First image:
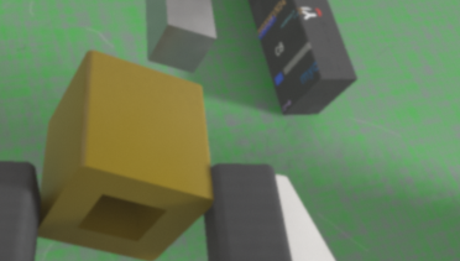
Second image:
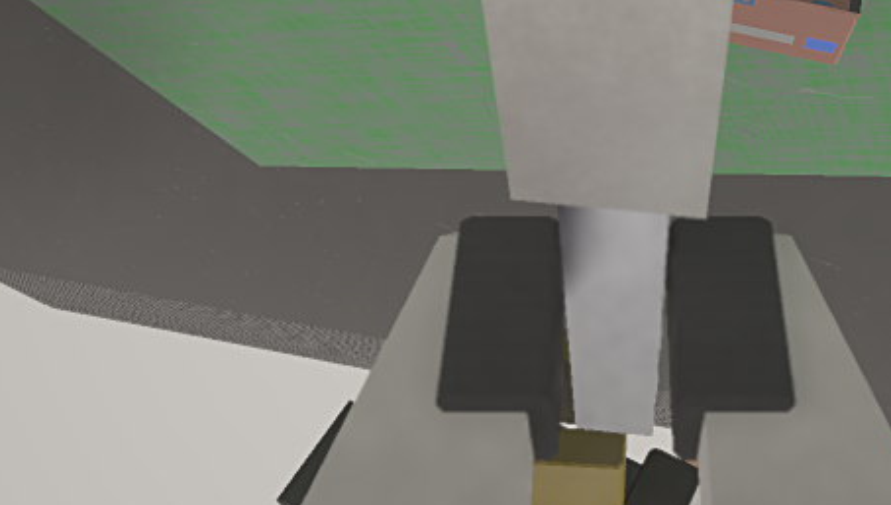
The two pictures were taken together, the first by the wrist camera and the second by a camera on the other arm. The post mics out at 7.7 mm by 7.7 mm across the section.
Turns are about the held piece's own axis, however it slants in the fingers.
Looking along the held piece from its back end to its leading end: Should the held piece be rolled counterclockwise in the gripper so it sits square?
Yes
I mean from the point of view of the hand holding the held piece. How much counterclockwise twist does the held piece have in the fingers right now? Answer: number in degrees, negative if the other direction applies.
-24
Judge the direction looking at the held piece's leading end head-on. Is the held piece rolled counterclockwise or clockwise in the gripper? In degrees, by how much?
24° counterclockwise
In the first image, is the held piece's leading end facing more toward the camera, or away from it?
Away
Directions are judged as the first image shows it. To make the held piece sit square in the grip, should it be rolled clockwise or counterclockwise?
Counterclockwise
